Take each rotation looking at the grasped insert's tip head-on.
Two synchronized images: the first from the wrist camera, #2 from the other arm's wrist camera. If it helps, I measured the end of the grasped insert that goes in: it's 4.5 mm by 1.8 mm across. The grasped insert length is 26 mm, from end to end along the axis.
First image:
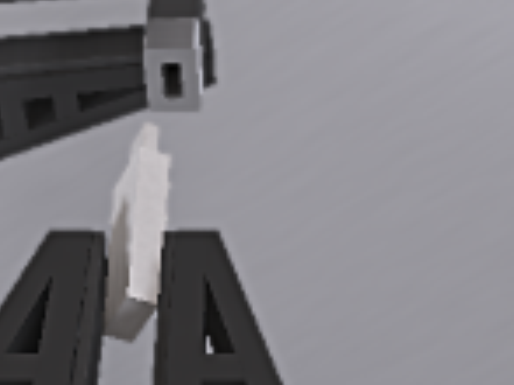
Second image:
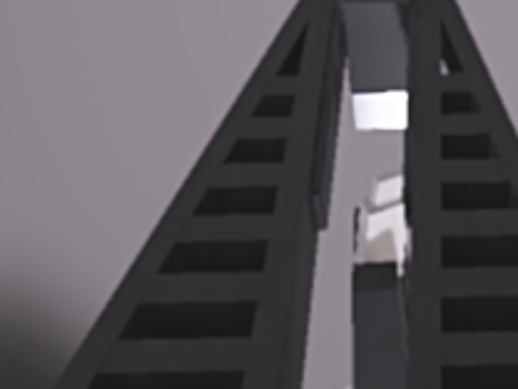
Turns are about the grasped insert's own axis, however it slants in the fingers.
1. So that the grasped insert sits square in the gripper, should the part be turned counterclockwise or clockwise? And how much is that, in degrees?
clockwise, 26°

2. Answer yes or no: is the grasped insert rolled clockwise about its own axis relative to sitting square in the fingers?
no

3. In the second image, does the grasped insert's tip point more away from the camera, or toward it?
toward
